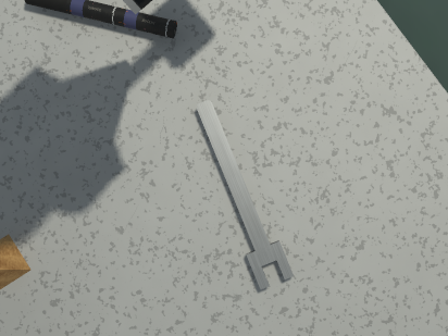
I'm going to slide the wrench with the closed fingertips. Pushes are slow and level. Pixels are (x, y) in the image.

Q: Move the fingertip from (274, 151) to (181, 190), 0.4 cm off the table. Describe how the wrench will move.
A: It slides, and turns counterclockwise by about 40° (seen from above).
